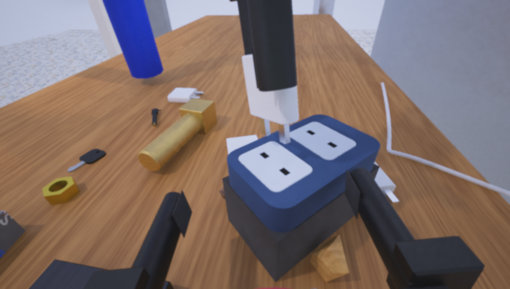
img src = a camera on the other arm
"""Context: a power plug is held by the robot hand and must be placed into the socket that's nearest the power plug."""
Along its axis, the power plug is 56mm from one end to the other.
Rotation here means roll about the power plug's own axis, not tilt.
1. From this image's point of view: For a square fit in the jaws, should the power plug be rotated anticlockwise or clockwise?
Clockwise
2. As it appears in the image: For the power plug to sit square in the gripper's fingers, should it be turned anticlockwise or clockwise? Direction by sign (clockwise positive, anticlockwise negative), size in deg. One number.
26
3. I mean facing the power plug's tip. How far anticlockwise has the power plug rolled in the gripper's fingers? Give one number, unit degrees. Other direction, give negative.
-26
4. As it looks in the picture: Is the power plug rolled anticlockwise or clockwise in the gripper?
Anticlockwise
